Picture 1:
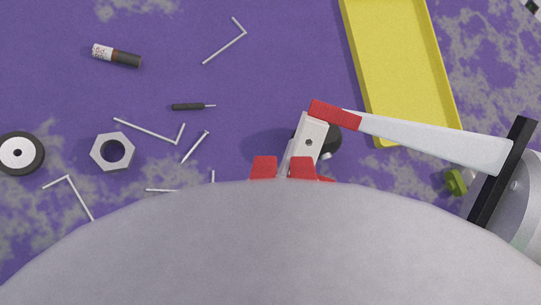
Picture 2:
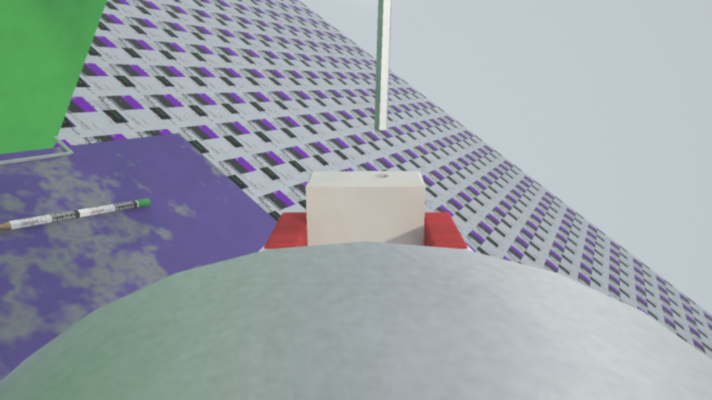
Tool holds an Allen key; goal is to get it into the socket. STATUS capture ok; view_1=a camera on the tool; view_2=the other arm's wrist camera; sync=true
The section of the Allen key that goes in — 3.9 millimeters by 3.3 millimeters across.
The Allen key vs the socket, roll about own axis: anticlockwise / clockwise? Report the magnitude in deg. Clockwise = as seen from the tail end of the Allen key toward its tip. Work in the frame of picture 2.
Can't tell exactly from this view: somewhere between 12.0° anticlockwise and 44.0° anticlockwise. I'd look again from closer, or from another side.

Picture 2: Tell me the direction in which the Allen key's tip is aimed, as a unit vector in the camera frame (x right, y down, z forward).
[-0.02, 0.97, 0.23]

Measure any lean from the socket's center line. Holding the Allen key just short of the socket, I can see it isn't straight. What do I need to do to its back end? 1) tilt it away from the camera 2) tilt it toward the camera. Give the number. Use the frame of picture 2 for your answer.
2

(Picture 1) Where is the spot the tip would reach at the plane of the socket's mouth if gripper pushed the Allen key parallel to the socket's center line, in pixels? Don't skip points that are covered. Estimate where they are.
(292, 137)

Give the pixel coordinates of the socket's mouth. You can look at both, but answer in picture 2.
(381, 175)

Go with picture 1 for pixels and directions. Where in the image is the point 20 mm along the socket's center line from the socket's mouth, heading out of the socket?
(311, 152)

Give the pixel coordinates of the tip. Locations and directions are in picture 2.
(380, 130)

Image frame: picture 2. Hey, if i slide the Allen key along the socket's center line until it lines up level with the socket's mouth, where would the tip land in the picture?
(380, 167)

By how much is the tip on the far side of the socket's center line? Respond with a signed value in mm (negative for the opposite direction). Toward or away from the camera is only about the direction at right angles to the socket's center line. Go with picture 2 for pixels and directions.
9

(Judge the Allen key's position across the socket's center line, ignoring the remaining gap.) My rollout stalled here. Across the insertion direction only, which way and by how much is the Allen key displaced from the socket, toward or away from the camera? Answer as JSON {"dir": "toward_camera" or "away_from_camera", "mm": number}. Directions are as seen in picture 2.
{"dir": "away_from_camera", "mm": 9}

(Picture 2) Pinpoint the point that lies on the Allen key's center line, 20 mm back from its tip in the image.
(383, 57)

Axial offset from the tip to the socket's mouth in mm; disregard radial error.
11 mm

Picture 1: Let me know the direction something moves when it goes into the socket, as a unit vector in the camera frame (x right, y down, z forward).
[0.03, -0.26, 0.97]

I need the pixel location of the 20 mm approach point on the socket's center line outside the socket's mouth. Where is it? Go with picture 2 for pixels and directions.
(381, 102)

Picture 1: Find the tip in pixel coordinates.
(292, 142)

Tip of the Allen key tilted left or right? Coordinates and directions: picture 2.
Left

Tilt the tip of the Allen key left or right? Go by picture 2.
Right

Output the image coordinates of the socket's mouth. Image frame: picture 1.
(308, 142)

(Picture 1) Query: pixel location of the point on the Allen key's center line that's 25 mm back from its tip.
(289, 152)

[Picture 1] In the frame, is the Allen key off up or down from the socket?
up

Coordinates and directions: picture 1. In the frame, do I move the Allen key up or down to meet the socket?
down
